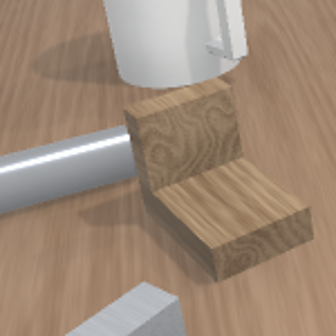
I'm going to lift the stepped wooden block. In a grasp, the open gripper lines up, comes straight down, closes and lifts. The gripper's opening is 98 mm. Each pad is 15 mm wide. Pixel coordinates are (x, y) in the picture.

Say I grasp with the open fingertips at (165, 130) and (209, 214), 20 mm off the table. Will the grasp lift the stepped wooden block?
Yes.
